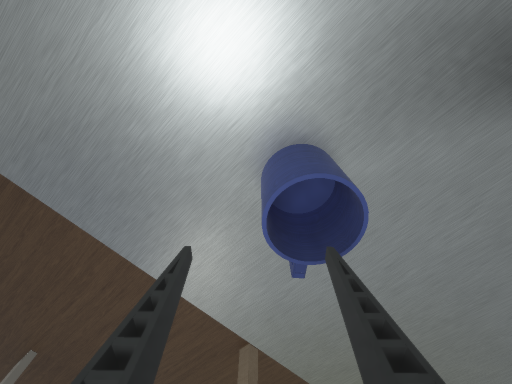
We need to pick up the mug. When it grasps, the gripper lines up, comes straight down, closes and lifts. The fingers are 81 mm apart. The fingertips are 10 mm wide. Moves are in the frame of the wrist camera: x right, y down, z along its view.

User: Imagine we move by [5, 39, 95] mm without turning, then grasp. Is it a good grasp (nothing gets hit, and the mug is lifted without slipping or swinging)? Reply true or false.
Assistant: false

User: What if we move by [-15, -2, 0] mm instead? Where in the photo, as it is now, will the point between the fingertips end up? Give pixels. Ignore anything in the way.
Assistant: [234, 248]

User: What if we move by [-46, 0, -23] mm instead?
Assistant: [170, 263]

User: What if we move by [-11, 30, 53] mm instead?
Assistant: [244, 274]

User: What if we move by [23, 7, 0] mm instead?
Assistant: [297, 263]

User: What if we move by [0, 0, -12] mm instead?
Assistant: [258, 257]

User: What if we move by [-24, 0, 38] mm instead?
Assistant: [226, 240]

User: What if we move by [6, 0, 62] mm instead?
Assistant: [264, 235]

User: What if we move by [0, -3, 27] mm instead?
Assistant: [258, 239]
